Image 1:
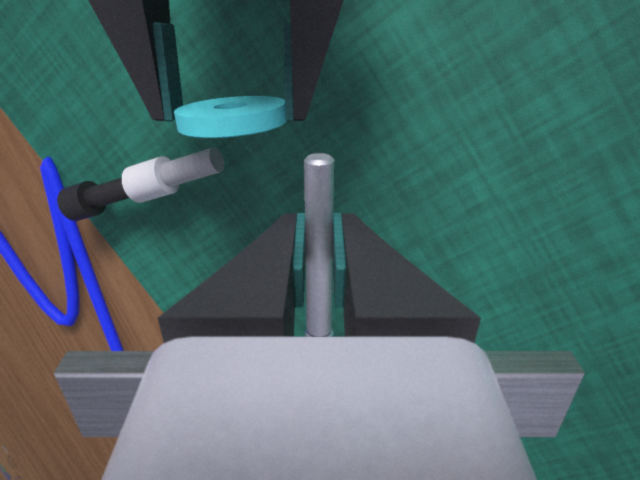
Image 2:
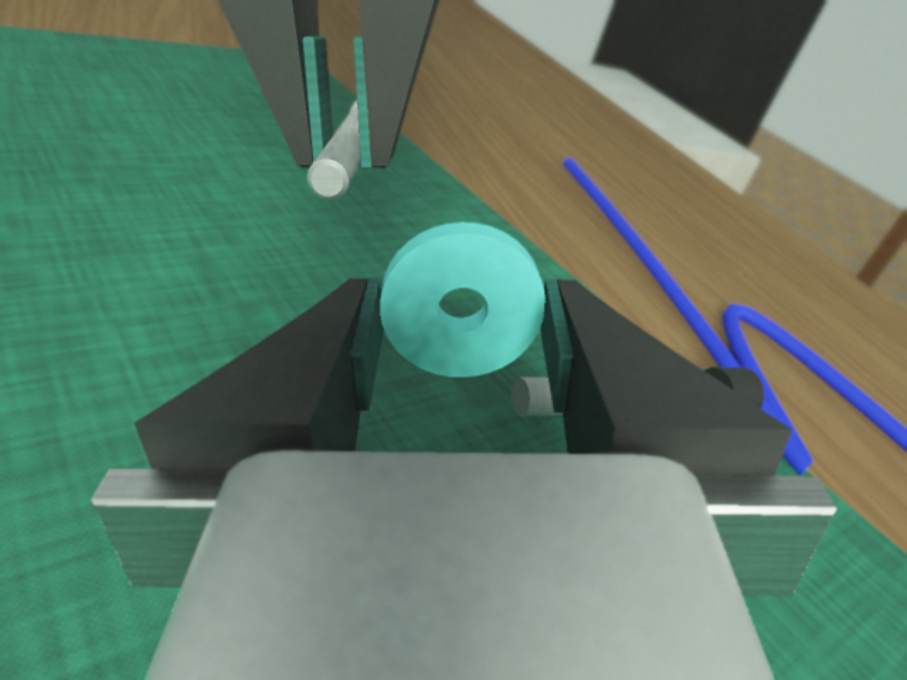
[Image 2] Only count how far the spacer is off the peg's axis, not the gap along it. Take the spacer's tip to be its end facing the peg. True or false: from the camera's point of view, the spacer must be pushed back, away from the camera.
False
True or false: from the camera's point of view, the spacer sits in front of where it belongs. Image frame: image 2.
False
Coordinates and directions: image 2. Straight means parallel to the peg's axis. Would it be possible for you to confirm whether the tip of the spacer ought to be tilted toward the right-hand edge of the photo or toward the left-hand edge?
It ought to be tilted toward the right-hand edge.
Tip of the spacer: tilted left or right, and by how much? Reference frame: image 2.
Left by 3.7°
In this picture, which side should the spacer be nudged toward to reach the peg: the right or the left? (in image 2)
It should be nudged toward the left.
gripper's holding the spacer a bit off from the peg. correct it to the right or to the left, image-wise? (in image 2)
to the left
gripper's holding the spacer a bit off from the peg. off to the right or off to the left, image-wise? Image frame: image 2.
to the right
